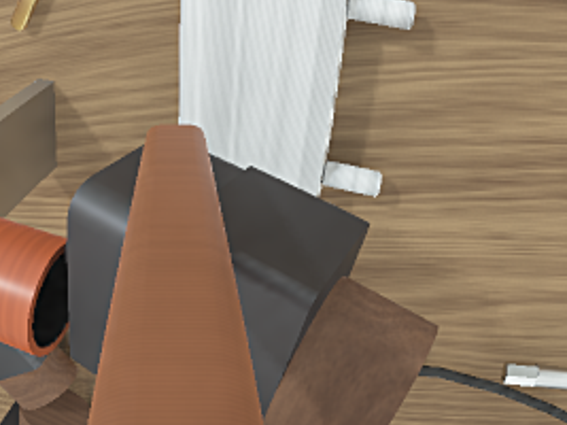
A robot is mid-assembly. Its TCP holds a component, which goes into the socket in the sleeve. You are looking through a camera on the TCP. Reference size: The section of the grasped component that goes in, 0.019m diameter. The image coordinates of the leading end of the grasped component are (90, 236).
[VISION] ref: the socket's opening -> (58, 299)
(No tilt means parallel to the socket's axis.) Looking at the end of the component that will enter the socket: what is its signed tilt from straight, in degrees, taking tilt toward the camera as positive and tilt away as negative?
-9°

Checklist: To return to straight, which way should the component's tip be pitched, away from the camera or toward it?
The tip should be pitched 9° toward the camera.

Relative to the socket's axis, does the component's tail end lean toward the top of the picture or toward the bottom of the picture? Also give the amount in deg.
12 degrees down

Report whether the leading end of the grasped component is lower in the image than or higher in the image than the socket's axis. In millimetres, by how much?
13.8 mm higher

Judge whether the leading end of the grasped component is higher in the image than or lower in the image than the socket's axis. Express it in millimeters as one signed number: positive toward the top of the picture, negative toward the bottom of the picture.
13.8

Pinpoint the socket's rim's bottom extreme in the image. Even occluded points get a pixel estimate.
(43, 346)

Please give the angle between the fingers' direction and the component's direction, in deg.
55

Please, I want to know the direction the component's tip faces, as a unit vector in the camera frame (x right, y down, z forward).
[-0.81, -0.45, 0.37]

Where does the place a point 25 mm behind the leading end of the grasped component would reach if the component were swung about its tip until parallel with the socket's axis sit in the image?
(210, 273)
